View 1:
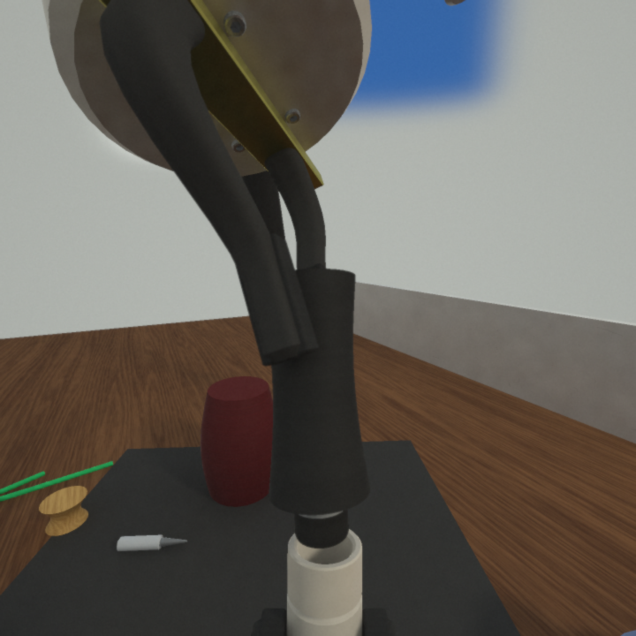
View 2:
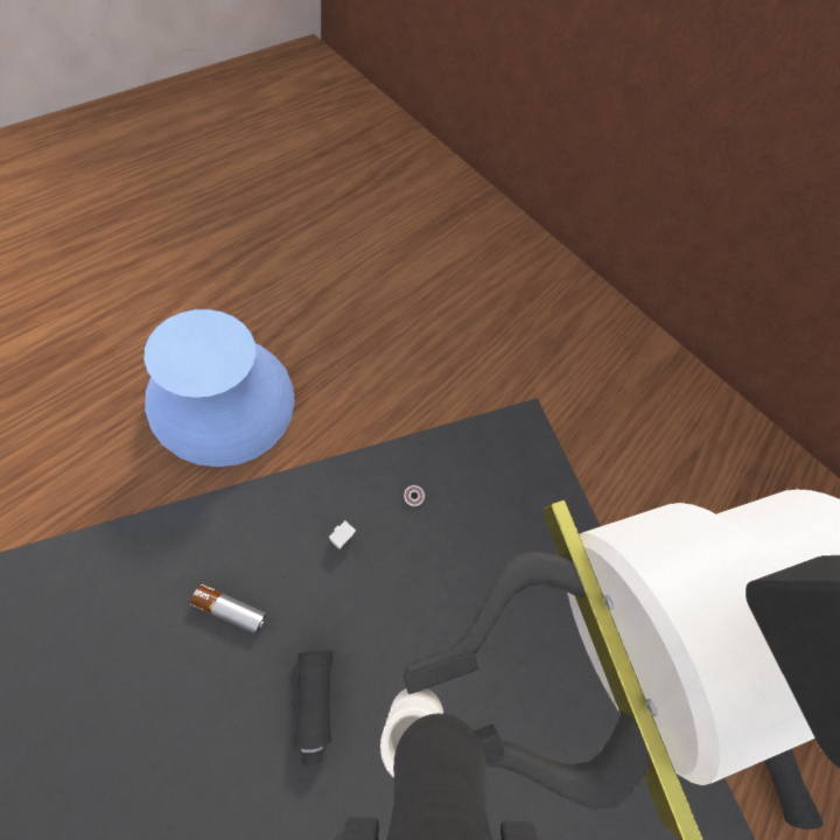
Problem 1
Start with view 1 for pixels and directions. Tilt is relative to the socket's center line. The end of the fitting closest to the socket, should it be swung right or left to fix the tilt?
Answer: It should be swung left.
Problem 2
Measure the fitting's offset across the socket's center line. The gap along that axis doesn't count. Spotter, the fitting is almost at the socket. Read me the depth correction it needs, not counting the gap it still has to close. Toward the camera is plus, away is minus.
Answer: -8.2 mm
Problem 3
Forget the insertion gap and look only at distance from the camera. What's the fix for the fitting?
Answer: Move it away from the camera.
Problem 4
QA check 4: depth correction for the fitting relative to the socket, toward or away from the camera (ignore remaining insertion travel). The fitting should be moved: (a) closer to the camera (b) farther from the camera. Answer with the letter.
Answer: b
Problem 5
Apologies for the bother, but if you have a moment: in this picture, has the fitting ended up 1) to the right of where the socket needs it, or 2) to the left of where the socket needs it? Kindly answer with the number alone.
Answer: 2
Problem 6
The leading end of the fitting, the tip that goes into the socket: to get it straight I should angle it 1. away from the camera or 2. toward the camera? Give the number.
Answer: 1
